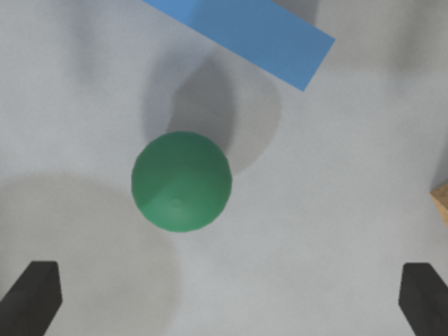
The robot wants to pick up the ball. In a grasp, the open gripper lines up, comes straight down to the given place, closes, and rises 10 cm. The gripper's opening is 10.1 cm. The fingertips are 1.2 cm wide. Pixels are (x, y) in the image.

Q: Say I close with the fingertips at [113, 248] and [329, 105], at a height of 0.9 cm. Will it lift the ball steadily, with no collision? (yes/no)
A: yes
